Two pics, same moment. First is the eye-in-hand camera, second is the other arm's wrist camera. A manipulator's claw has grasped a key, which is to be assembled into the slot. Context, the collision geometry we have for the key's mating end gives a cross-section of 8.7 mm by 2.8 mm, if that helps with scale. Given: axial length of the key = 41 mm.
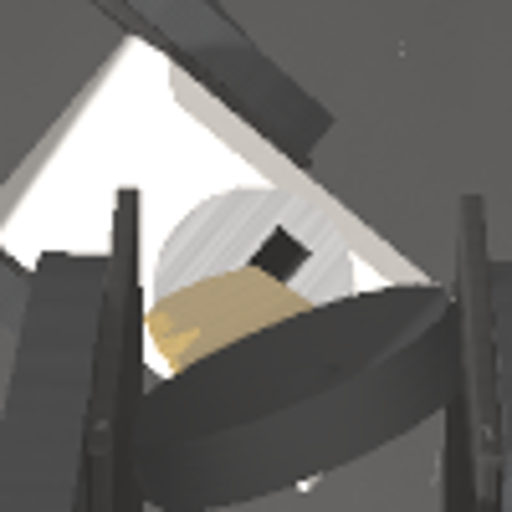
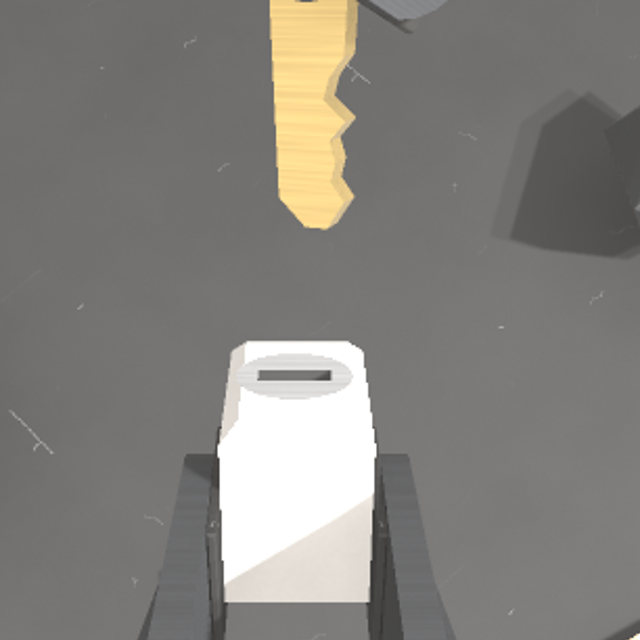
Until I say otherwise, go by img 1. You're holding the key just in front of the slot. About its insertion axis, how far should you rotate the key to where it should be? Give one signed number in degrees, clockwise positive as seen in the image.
-26°
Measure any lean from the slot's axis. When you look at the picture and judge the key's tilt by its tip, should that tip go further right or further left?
The tip should go further right.
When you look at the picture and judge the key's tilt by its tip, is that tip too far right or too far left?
The tip is too far left.
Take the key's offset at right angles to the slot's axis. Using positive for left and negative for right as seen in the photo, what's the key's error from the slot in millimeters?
+7.4 mm
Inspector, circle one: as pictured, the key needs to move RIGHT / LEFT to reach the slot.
Right
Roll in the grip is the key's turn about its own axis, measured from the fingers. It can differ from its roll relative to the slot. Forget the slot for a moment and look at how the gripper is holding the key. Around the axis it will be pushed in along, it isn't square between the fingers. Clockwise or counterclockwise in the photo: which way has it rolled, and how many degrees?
counterclockwise, 24 degrees
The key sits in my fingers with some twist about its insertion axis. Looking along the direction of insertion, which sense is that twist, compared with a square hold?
Counterclockwise
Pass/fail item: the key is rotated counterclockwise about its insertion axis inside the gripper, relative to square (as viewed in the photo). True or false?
True
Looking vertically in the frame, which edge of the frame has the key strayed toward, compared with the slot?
The top edge
